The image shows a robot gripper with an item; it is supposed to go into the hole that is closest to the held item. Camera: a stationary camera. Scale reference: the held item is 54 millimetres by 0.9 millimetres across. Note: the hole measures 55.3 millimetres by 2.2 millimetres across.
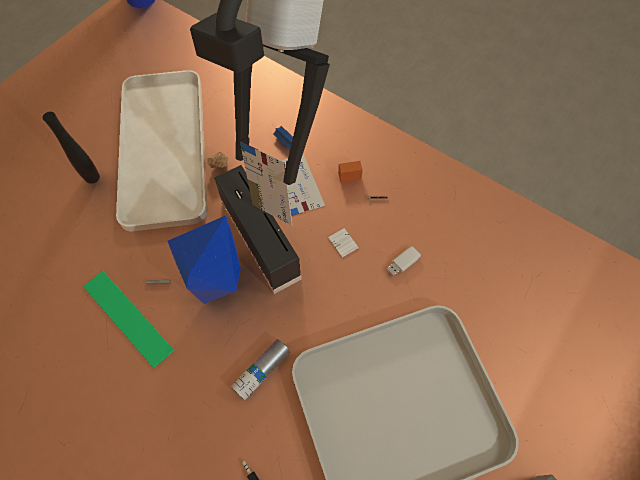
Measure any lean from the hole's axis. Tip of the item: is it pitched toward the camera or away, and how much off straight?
Toward, 14°

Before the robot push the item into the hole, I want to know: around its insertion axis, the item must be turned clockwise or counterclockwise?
Clockwise

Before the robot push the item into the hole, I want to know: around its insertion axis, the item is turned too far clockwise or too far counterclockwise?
Too far counterclockwise
